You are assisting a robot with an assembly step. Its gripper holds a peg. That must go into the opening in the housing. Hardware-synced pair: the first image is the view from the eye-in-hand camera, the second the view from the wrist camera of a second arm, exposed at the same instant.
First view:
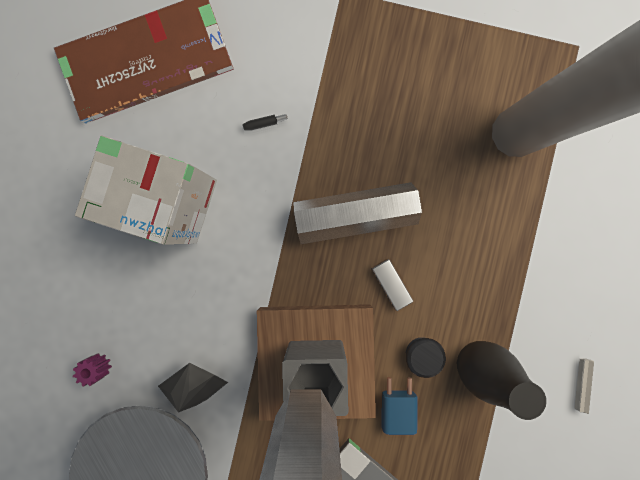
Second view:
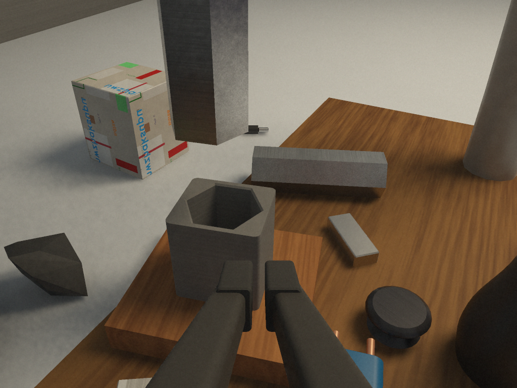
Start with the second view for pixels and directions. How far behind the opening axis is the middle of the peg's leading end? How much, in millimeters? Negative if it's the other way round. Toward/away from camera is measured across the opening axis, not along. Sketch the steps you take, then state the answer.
The second view: tip at (208, 126), opening at (223, 204)
The first view: tip at (305, 416), opening at (315, 388)
Let g be the gap along the axis, d the offset away from the second view's camera, and s the offset to the right in the second view
s ≈ -5.1 mm
In the second view it looks 37.1 mm out along the axis: 0.81 g + 0.59 d + 0.01 s = 37.1
In the first view it looks 16.7 mm out along the axis: 0.37 g - 0.86 d - 0.35 s = 16.7
Solving: g = 44.5 mm, d = 1.8 mm
Answer: 1.8

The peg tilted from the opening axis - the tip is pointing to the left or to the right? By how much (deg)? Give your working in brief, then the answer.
Tip at (208, 126)
50 mm back along its center line: (202, 14)
If it were straight, that would be at (202, 14)
The difference has a component of 0.0 px to the left
At about 2.48 px/mm, that's 0.0 / 2.48 = 0.0 mm
Its back end leans asin(0.0 / 50) = 0° that way
Answer: 0°

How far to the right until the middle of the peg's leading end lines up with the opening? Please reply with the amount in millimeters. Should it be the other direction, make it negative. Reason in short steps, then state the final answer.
Tip at (208, 126), opening at (223, 204)
Gap along the axis ≈ 44.4 mm
Pushed straight in, it lands at (213, 202)
Its miss has a component of 9.6 px to the left
Scale that way ≈ 1.89 px/mm
Offset = 9.6 / 1.89 = 5.1 mm
Answer: 5.1
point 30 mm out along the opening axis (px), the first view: (314, 405)
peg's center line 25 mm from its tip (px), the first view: (304, 436)
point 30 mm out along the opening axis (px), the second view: (221, 154)
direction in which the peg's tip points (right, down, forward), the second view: [-0.01, 0.83, 0.56]
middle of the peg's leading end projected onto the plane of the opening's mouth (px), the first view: (308, 388)
